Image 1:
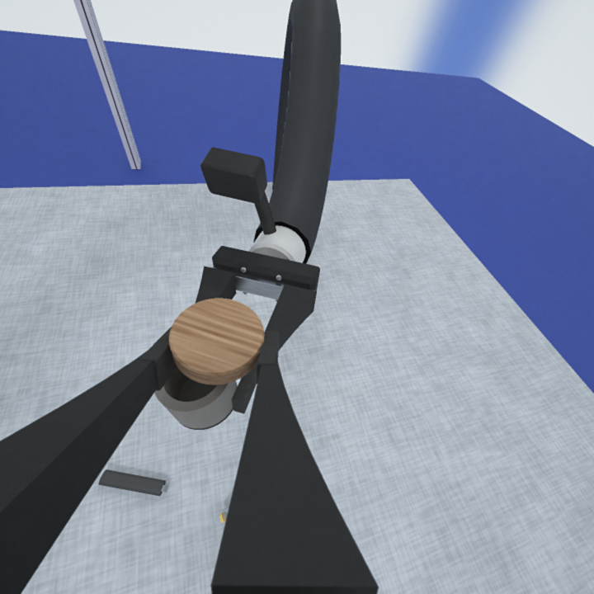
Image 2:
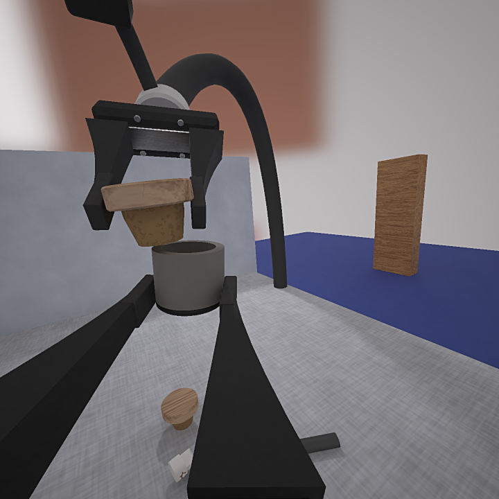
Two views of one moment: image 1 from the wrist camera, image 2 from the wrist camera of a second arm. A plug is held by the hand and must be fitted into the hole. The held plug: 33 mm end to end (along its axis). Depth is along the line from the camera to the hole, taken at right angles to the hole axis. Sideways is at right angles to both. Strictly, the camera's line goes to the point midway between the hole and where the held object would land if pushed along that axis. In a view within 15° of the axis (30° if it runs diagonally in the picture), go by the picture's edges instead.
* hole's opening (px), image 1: [193, 373]
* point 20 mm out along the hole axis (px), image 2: [187, 214]
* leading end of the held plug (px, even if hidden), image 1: [219, 362]
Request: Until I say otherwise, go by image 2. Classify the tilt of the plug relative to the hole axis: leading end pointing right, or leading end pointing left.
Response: right
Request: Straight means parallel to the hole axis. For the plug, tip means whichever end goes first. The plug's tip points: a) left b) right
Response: b
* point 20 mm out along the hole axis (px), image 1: [183, 357]
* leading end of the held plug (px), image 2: [161, 240]
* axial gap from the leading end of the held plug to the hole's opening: 5.1 mm
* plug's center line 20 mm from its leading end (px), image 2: [153, 206]
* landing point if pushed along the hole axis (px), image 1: [221, 366]
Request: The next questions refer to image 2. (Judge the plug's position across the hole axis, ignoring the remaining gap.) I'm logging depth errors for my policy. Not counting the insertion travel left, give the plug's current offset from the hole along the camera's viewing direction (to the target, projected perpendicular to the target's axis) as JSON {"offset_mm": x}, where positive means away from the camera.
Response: {"offset_mm": -4.1}
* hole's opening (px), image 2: [189, 246]
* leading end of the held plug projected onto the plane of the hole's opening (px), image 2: [162, 249]
